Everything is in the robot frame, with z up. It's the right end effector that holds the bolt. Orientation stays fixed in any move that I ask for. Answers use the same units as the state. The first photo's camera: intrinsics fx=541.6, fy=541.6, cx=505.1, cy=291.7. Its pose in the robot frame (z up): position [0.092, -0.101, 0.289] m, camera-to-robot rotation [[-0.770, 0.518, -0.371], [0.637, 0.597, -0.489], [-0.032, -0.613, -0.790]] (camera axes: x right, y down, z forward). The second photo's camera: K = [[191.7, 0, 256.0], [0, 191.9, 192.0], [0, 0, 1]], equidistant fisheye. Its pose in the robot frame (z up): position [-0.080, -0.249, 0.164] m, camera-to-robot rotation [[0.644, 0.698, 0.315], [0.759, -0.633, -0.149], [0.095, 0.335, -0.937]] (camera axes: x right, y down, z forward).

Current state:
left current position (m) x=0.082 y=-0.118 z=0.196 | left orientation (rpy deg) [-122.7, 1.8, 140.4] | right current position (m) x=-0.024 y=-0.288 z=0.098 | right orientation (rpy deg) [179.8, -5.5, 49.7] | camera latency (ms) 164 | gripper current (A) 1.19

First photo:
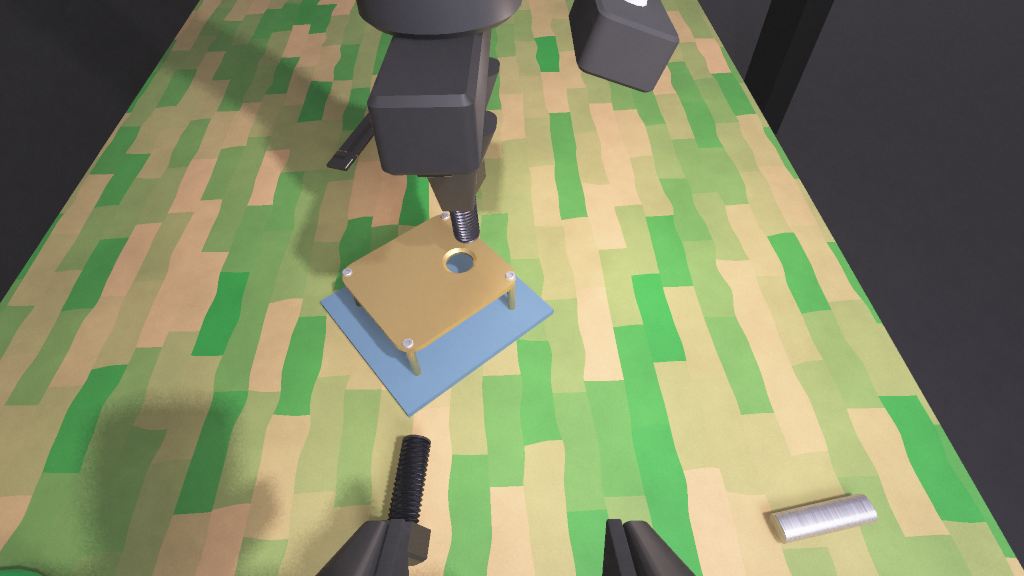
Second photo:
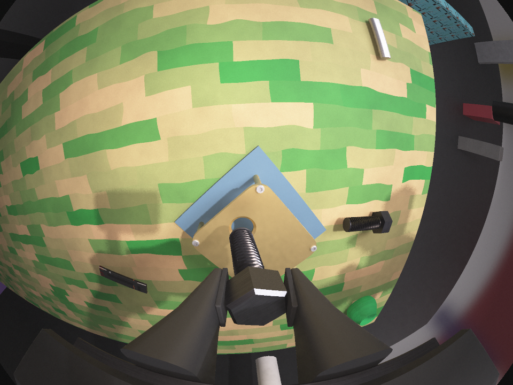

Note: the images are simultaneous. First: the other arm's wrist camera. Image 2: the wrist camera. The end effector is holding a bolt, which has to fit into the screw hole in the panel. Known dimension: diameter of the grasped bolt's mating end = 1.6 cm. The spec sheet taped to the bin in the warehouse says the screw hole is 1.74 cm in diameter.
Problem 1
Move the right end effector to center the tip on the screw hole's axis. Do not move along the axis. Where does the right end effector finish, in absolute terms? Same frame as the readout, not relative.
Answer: x=-0.018 y=-0.291 z=0.098
